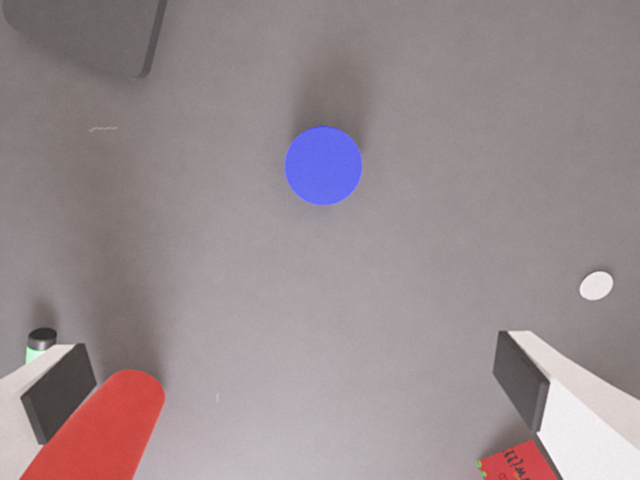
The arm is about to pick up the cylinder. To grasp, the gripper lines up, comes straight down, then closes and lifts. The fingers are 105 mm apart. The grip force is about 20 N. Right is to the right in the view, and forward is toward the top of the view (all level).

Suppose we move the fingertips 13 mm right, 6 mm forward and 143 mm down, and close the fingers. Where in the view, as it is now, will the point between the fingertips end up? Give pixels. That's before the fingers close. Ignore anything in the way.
[329, 206]

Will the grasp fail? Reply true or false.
true

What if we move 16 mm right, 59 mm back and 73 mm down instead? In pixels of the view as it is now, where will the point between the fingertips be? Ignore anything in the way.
[337, 361]

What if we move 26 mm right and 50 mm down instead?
[366, 277]

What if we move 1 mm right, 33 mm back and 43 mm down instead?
[305, 356]

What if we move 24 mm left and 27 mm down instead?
[227, 305]

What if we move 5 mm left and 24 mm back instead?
[277, 428]

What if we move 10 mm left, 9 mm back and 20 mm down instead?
[265, 340]
